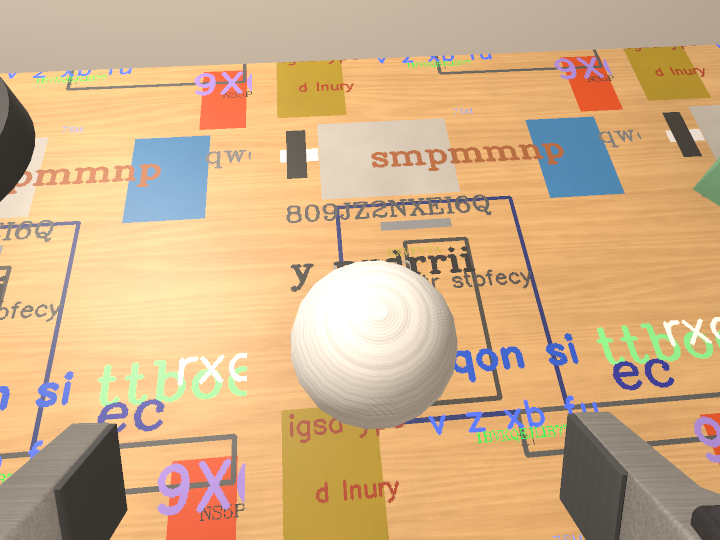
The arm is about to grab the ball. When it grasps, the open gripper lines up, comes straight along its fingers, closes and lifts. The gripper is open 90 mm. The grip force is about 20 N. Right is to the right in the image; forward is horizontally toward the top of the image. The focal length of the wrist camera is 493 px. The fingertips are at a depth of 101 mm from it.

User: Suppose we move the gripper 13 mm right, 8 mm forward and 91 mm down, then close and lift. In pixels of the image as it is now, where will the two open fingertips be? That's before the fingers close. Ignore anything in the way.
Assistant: (260, 468) and (498, 462)

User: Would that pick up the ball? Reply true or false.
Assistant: false

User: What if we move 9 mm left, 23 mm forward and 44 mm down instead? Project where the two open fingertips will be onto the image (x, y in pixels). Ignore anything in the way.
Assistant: (168, 399) and (464, 393)

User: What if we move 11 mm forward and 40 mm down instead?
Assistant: (188, 439) and (501, 432)

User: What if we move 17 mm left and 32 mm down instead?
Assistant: (107, 479) and (452, 470)

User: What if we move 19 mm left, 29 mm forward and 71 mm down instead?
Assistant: (167, 399) and (419, 394)
